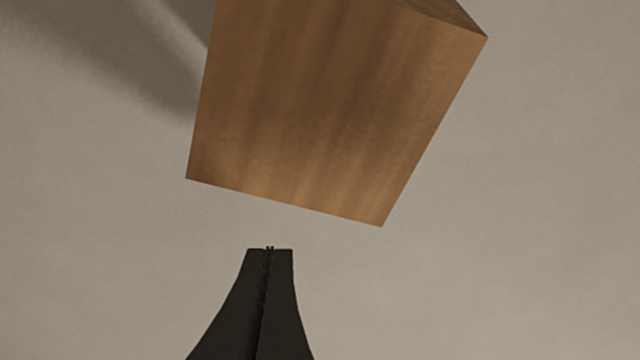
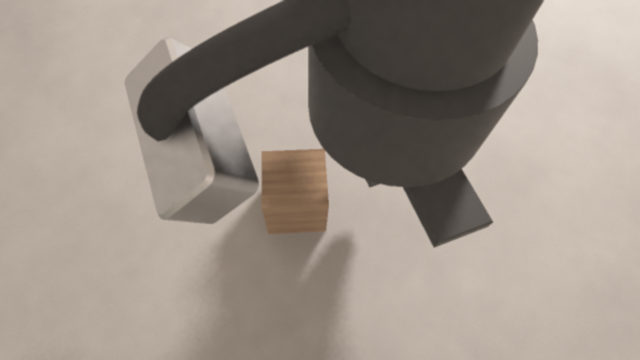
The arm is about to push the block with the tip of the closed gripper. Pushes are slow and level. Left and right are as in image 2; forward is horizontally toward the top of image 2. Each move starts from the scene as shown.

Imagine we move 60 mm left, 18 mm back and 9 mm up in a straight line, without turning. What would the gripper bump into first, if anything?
The block

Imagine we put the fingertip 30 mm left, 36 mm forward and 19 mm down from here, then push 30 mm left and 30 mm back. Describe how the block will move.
It slides, and turns counterclockwise by about 25° (seen from above).

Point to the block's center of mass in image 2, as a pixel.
[295, 193]

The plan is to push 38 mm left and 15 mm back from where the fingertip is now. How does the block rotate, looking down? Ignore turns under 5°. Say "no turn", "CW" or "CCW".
CW

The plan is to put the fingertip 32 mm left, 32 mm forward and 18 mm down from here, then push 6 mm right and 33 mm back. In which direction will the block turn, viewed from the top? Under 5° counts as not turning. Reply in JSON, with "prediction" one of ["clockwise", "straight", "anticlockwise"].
{"prediction": "clockwise"}

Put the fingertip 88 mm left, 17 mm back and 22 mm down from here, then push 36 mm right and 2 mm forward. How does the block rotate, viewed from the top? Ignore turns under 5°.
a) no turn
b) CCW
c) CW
b

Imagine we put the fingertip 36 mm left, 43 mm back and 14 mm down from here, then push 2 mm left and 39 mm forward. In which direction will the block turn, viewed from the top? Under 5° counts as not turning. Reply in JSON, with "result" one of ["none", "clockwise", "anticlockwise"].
{"result": "anticlockwise"}

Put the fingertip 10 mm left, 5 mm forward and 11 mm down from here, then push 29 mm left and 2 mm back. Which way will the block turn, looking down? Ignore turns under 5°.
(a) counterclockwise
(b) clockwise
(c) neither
a

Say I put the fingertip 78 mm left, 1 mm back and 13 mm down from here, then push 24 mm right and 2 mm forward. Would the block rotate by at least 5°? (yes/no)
yes

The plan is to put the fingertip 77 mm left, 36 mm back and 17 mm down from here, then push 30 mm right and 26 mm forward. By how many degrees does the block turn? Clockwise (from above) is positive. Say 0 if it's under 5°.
-18
